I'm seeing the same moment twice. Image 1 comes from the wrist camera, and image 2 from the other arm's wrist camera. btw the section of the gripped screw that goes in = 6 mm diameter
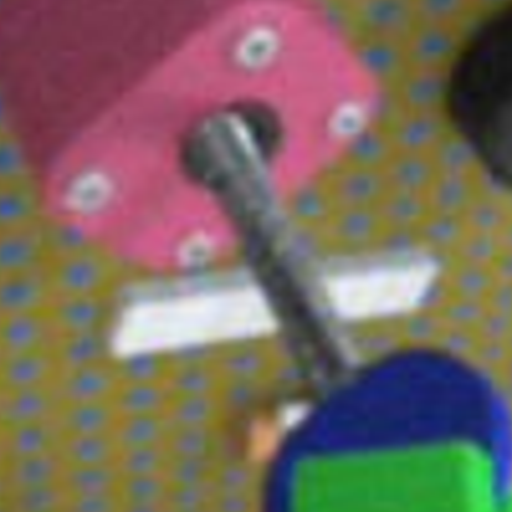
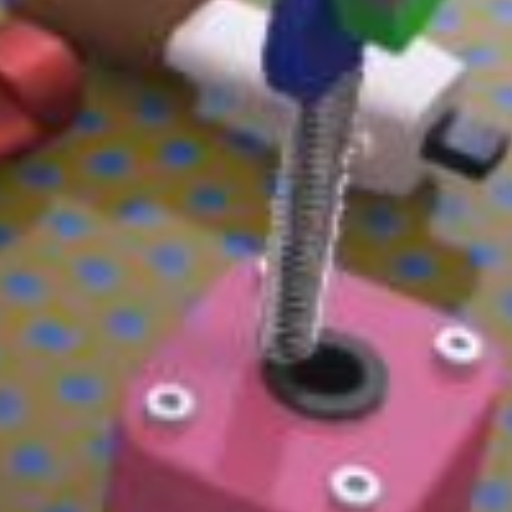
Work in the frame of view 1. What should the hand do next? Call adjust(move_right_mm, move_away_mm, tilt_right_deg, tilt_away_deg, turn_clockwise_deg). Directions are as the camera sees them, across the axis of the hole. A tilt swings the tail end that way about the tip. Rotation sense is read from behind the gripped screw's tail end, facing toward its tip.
adjust(0.9, 4.7, 3, -1, 0)
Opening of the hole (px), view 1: [233, 149]
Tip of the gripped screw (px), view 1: [214, 132]
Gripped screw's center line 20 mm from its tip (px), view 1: [285, 274]
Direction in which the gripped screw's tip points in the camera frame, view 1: [-0.43, -0.66, 0.62]
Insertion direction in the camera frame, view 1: [-0.47, -0.63, 0.62]
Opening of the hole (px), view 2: [325, 369]
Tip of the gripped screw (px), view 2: [284, 342]
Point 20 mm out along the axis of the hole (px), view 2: [359, 204]
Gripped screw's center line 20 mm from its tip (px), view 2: [310, 183]
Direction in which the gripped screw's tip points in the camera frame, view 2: [-0.05, 0.71, 0.70]
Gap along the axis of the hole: 1 mm
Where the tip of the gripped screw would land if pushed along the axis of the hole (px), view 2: [283, 346]
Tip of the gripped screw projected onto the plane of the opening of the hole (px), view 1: [212, 129]
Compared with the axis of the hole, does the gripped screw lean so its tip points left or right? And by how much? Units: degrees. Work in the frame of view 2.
Right, 1°
